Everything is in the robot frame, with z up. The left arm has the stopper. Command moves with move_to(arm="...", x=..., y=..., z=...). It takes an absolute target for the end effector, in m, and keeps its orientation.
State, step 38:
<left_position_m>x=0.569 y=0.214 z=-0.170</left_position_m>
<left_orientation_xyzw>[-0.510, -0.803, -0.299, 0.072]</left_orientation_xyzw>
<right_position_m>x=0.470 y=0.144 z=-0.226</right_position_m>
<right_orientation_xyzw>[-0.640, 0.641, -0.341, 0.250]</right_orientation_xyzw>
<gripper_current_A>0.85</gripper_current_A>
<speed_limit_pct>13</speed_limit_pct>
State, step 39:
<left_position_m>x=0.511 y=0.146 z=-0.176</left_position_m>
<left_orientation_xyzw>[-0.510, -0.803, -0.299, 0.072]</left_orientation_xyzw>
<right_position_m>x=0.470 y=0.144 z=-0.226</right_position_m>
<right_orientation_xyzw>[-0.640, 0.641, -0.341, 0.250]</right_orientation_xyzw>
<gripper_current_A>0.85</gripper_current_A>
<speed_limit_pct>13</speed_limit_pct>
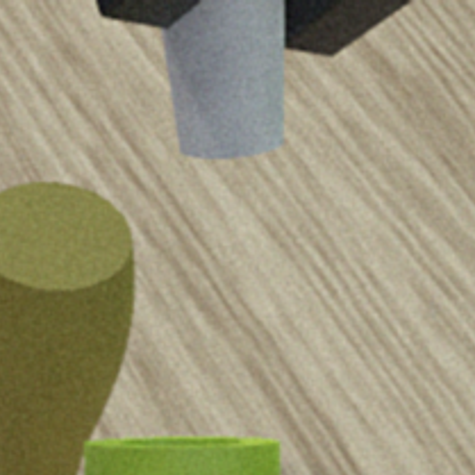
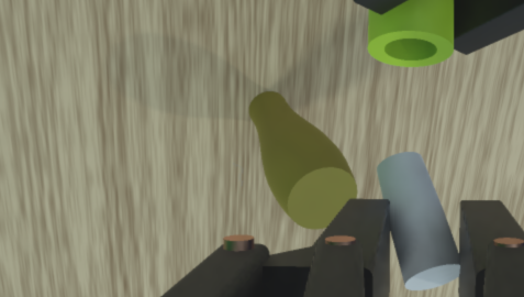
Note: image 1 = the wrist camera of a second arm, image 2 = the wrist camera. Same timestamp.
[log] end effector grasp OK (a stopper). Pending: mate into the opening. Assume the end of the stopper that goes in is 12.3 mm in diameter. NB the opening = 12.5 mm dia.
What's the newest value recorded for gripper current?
0.85 A
